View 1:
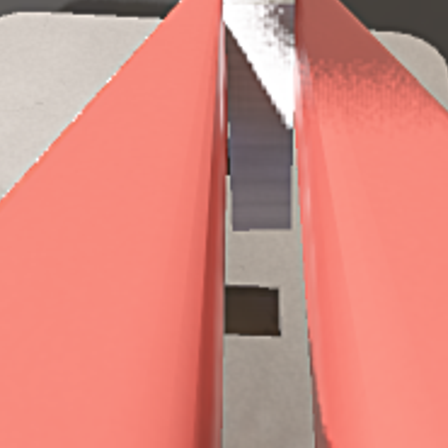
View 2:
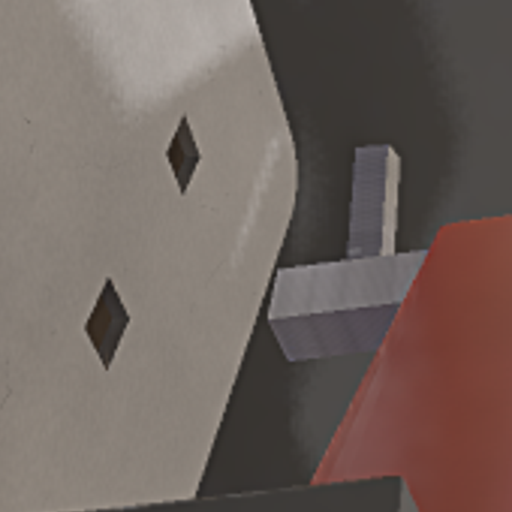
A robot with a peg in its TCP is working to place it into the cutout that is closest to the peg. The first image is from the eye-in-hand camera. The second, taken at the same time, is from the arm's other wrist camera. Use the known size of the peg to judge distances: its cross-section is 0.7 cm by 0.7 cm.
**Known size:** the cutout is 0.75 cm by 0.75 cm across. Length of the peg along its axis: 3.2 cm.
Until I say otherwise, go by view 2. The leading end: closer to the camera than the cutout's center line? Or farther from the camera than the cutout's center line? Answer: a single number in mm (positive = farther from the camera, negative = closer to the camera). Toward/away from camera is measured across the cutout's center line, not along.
0.5
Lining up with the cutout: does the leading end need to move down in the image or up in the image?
Down
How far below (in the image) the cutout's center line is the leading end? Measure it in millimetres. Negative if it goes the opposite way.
-1.1
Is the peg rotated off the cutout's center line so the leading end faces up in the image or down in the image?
Down
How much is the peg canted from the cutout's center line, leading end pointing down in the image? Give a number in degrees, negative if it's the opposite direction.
8
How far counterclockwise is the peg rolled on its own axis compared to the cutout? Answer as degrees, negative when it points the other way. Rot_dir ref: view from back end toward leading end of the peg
0
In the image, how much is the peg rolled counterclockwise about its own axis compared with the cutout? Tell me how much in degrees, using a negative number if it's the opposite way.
0
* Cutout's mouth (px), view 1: x=251, y=310
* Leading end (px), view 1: x=261, y=209
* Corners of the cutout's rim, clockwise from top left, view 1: x=224, y=285, x=279, y=287, x=280, y=335, x=223, y=333
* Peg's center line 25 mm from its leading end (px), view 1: x=259, y=40
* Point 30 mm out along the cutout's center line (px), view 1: x=272, y=157
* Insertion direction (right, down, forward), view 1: [-0.08, 0.74, 0.67]
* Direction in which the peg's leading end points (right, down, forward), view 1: [0.01, 0.80, 0.59]
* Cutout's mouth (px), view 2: x=109, y=323
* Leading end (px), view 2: x=283, y=315
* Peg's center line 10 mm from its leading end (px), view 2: x=373, y=303
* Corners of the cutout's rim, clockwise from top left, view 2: x=110, y=274, x=131, y=319, x=108, y=371, x=85, y=327
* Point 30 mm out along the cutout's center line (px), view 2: x=377, y=327
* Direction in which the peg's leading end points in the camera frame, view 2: [-0.99, 0.14, 0.10]
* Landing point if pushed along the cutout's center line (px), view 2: x=111, y=313
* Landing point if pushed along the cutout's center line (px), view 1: x=249, y=302
